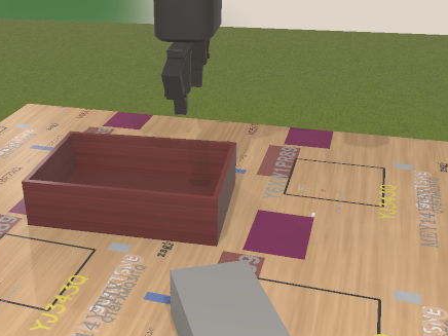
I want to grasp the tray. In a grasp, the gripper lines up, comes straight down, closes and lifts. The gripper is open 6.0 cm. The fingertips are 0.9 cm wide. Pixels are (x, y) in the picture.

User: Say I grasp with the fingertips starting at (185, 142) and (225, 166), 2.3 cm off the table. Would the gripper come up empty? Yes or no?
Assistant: Yes
